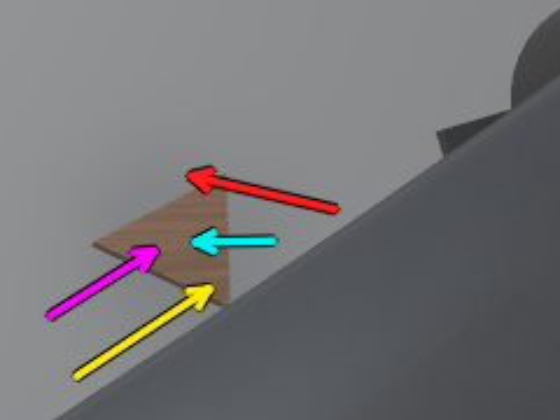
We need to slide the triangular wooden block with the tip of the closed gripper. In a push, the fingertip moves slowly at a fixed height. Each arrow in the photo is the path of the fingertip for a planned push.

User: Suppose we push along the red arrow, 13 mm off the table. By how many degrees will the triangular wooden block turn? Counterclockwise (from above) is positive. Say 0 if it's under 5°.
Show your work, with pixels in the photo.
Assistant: The push goes from (334, 209) to (191, 175).
In the photo, it goes mostly left.
The center of mass is at (179, 242).
The push's line passes above the center of mass.
Pushing left, above the center of mass, turns it counterclockwise.
Answer: 40
